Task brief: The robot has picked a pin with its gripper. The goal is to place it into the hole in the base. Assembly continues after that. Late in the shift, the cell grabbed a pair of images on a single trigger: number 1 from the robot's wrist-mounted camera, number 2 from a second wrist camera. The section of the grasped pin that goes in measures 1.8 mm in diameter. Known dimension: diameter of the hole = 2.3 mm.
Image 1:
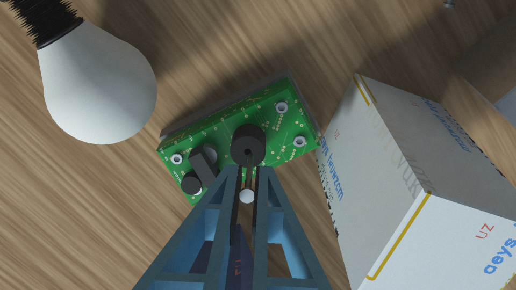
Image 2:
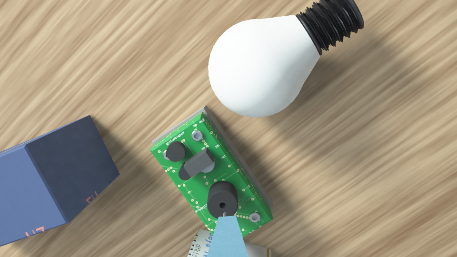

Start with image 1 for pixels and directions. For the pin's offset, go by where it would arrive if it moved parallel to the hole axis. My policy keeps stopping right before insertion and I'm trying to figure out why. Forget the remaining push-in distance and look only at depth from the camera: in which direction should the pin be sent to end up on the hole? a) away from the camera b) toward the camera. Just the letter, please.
a
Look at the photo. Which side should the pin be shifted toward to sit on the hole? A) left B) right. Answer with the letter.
A
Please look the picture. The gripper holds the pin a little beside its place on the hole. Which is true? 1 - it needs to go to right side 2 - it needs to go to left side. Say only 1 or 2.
2
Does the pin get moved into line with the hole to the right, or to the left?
left
